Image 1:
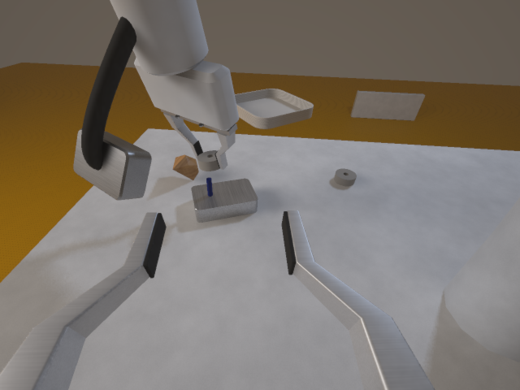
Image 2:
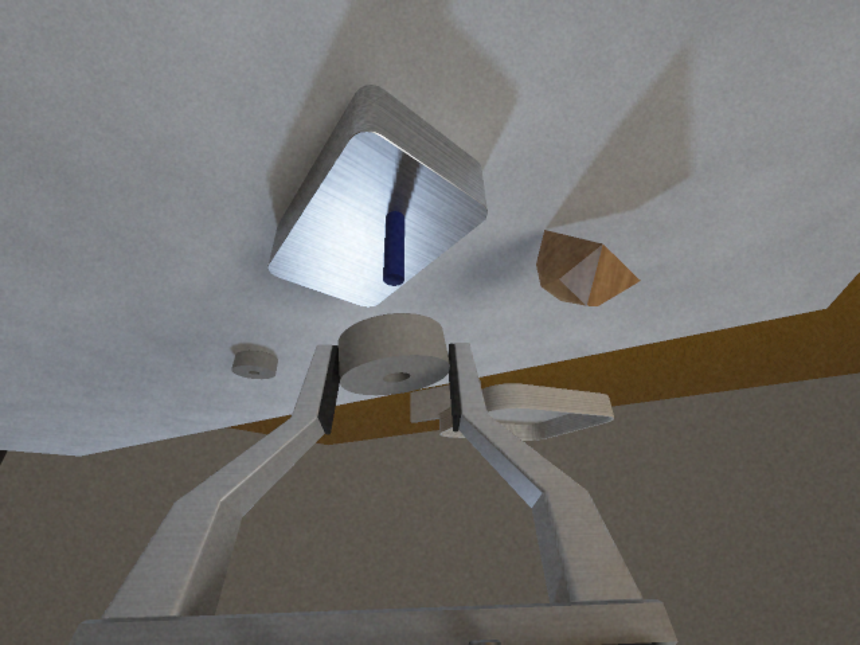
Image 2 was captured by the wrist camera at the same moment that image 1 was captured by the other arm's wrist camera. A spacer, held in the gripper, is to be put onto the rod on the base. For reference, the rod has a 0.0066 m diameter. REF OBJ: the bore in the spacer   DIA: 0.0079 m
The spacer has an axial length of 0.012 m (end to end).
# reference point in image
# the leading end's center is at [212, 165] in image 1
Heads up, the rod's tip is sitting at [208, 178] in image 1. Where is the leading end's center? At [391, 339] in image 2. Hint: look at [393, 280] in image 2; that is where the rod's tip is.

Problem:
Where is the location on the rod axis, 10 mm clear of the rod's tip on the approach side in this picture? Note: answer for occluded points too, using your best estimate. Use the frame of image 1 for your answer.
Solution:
[208, 172]
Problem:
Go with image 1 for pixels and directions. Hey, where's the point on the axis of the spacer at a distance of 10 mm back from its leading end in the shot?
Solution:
[210, 157]
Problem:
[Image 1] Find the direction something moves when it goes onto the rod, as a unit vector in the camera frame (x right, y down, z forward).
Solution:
[-0.02, 0.78, 0.63]
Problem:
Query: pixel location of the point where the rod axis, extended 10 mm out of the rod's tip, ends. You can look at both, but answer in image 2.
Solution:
[392, 308]
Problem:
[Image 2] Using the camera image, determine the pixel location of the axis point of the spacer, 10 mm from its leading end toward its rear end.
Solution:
[395, 369]
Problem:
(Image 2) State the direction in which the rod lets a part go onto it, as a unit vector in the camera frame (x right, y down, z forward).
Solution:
[-0.03, -0.88, 0.47]
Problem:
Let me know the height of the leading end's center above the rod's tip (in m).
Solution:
0.0169 m
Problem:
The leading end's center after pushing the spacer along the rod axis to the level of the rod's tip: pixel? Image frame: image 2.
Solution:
[393, 292]
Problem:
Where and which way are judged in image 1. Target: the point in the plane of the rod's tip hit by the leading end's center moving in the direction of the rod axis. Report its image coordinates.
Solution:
[212, 176]
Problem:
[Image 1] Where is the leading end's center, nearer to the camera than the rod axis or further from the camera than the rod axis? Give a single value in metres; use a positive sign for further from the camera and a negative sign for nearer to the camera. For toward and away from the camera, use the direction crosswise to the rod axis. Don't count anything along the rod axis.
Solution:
+0.0043
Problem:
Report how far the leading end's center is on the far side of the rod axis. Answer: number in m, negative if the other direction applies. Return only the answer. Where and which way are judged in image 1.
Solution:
+0.0043
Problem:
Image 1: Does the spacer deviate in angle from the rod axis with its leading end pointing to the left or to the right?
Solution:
right
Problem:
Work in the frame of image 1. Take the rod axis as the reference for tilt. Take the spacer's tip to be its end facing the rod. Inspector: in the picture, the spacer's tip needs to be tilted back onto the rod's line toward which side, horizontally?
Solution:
Left
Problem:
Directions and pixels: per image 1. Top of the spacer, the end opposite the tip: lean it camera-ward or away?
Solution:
Camera-ward
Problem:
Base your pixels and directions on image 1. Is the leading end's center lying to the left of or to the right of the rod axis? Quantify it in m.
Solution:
right, 0.0054 m
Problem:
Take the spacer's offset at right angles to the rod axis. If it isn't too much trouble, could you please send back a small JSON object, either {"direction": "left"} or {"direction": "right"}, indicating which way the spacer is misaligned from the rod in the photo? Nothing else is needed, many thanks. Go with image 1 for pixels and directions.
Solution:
{"direction": "right"}
